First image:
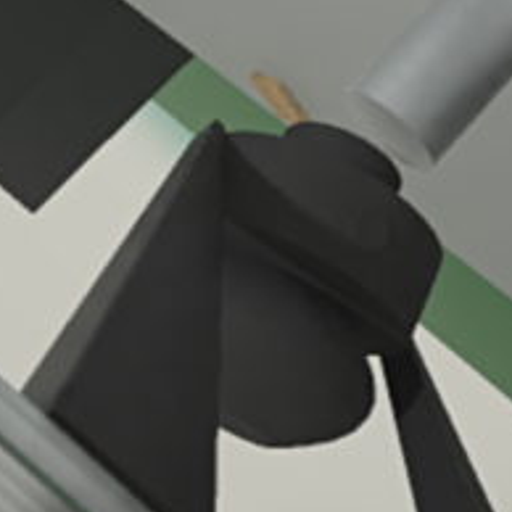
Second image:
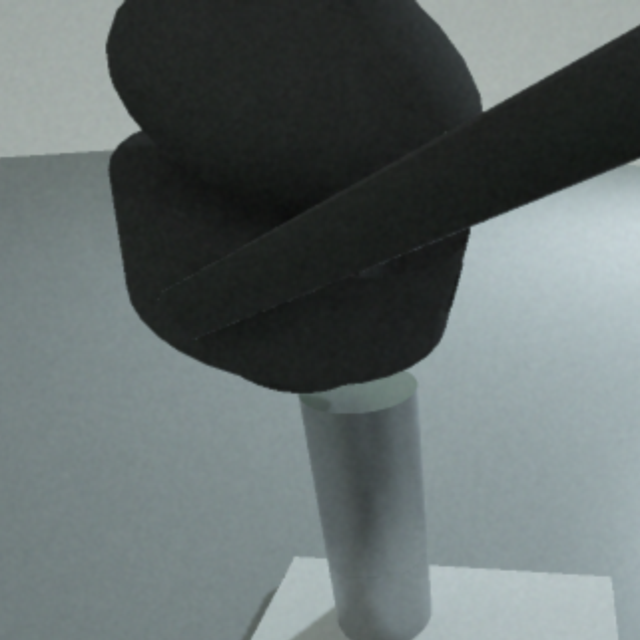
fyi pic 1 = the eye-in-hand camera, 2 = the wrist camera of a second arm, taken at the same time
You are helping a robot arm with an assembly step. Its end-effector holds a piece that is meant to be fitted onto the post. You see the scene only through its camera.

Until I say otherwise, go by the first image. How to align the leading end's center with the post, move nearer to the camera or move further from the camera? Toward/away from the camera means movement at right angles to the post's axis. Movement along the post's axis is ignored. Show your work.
The first image: leading end at [342, 159], post at [386, 131]
The second image: leading end at [294, 347], post at [358, 386]
Let g be the gap along the axis, d the offset away from the first image's camera, and s the offset to the right in the first image
s ≈ -2.9 mm
In the first image it looks 11.7 mm out along the axis: 0.96 g + 0.3 d = 11.7
In the second image it looks -12.0 mm across the axis (right is positive): -1.0 d - 0.02 s = -12.0
Solving: g = 8.4 mm, d = 12.1 mm
Answer: Nearer

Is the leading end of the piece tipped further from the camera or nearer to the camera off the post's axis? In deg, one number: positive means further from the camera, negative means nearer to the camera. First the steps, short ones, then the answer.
If it were straight, the piece would be seen about 76° from end-on
It's seen about 64° from end-on
Its rear end leans 76 - 64 = 12° nearer to the camera, so its leading end points further from the camera
Answer: 12

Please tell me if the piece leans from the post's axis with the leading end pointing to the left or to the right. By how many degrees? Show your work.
Leading end at [342, 159]
50 mm back along its center line: [245, 358]
If it were straight, that would be at [189, 323]
The difference has a component of 62.7 px to the right
At about 4.82 px/mm, that's 62.7 / 4.82 = 13.0 mm
Its rear end leans asin(13.0 / 50) = 15° that way, so its leading end points to the left
Answer: Left, 15 degrees

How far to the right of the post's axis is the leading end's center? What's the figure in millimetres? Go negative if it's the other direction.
-2.9
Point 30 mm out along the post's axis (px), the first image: [294, 231]
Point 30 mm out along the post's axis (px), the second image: [340, 238]
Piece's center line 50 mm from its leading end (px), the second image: [310, 74]
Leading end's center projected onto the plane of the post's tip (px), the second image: [301, 386]
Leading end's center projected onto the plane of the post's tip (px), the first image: [366, 133]

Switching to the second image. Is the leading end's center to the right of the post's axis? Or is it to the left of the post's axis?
Left

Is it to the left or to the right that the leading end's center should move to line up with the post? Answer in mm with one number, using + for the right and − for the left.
11.8
